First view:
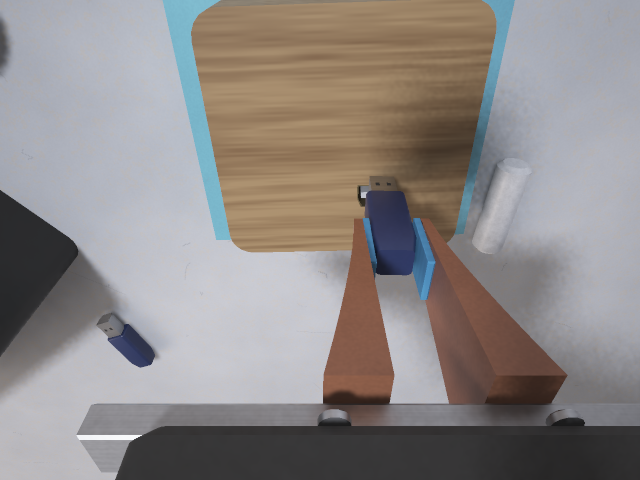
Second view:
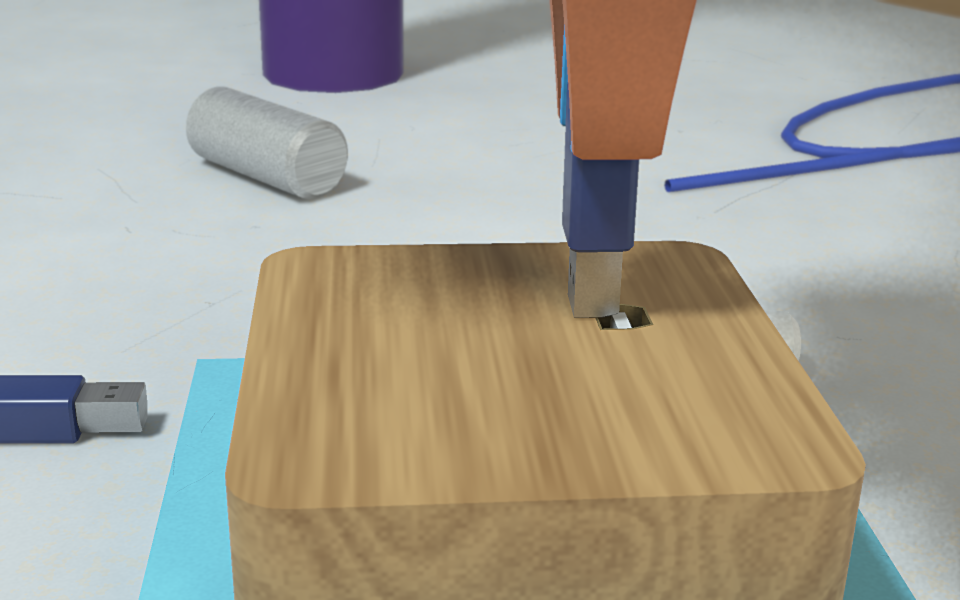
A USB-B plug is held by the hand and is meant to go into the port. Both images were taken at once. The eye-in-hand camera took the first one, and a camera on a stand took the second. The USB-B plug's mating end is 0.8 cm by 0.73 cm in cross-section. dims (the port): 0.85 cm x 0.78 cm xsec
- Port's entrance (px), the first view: (370, 196)
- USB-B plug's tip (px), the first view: (380, 185)
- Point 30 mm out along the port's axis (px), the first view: (381, 250)
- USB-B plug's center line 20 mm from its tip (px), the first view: (386, 218)
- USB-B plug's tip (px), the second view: (593, 306)
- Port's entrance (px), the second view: (622, 316)
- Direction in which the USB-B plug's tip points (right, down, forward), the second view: [-0.01, 0.89, 0.45]
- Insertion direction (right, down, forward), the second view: [-0.02, 0.91, 0.42]
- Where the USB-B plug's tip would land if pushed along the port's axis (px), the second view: (593, 308)
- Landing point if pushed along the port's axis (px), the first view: (380, 185)
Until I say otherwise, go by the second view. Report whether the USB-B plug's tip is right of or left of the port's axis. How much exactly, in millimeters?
4.6 mm left
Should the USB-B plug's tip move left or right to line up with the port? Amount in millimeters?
4.6 mm right
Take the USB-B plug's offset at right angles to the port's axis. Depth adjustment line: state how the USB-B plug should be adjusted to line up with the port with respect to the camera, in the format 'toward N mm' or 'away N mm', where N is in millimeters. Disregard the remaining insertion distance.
toward 2.2 mm
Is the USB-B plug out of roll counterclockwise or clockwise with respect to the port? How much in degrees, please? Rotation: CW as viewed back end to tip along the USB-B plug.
2 degrees clockwise
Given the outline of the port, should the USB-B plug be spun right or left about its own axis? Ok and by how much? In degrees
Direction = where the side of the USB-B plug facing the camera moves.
2 degrees right
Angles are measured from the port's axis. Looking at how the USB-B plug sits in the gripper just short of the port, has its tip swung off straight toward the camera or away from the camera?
Its tip has swung 2° away from the camera.
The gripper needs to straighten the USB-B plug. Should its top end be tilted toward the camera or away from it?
away
